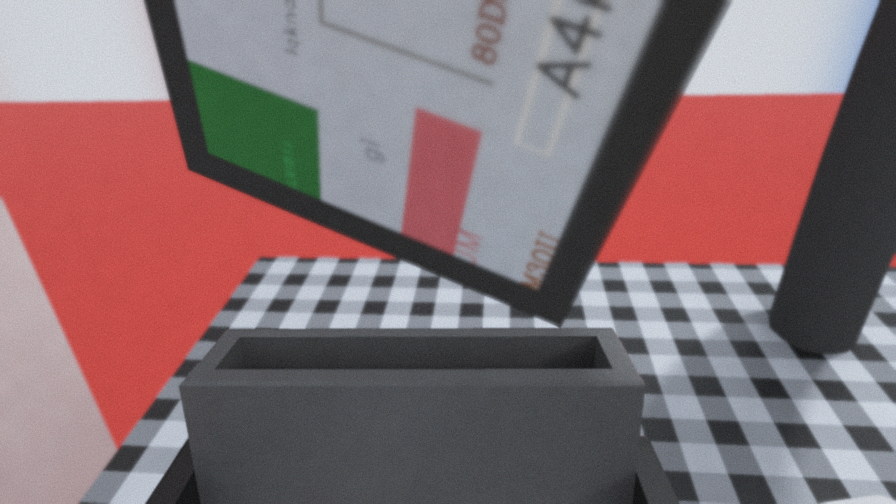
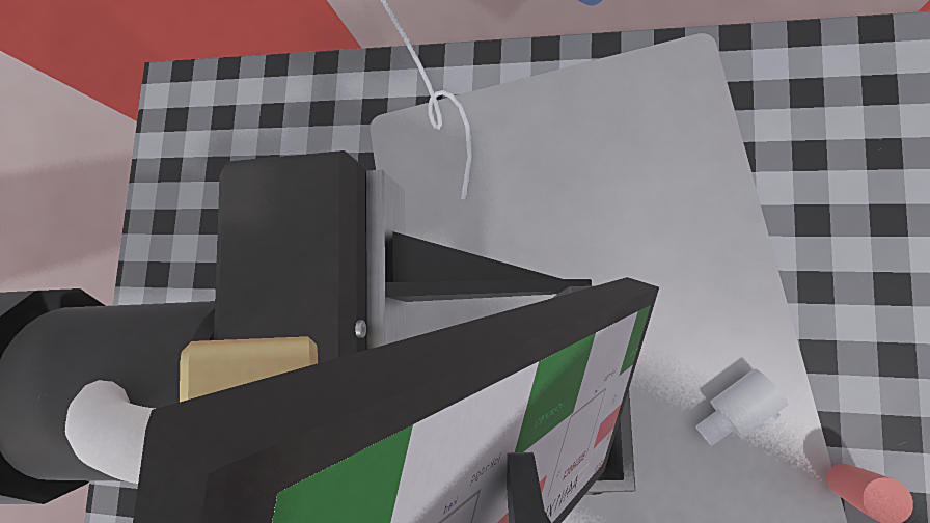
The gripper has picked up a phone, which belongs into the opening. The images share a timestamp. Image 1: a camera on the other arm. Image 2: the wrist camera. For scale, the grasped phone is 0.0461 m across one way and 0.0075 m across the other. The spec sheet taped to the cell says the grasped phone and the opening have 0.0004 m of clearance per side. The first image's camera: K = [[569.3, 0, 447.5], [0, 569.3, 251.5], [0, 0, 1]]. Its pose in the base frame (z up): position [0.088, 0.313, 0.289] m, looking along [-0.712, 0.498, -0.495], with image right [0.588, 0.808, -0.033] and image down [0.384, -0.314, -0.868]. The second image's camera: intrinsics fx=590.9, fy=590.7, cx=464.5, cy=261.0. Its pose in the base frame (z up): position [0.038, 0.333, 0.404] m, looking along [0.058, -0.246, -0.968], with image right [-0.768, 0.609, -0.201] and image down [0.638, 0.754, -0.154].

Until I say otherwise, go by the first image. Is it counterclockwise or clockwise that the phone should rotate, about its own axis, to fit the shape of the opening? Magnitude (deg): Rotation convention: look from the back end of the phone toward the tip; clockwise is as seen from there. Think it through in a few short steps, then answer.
Across its tip, its midline runs from (215, 159) to (561, 303)
Matched to the opening, that would run from (181, 200) to (567, 253)
So it's rolled about 20° clockwise
Final answer: counterclockwise, 20 degrees

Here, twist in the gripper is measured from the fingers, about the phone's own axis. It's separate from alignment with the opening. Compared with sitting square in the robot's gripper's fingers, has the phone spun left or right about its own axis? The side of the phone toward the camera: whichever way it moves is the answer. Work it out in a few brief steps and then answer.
Across its tip, its midline runs from (215, 159) to (561, 303)
Square in the fingers, that would run from (185, 193) to (567, 260)
So it's rolled about 17° left
Final answer: left

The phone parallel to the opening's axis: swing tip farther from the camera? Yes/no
no

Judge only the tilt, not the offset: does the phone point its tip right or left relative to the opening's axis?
left

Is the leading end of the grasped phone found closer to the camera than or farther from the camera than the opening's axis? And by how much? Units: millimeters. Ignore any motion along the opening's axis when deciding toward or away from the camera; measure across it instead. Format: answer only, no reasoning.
farther, 0.5 mm
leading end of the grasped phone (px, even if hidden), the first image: (378, 227)
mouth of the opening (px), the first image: (414, 352)
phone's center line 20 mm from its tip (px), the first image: (390, 74)
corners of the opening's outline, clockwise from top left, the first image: (239, 337), (596, 336), (612, 369), (213, 369)
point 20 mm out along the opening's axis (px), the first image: (408, 194)
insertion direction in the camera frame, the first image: [0.01, 0.95, 0.32]
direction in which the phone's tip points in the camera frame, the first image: [-0.14, 0.65, 0.75]
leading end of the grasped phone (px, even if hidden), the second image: (616, 375)
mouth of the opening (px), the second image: (602, 386)
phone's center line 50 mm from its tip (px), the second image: (530, 442)
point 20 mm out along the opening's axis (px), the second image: (621, 392)
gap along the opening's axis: 16.1 mm
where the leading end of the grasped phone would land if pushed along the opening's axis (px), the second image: (601, 372)
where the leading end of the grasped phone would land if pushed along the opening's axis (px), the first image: (385, 351)

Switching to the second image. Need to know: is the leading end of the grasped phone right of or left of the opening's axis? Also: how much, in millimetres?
0.0 mm
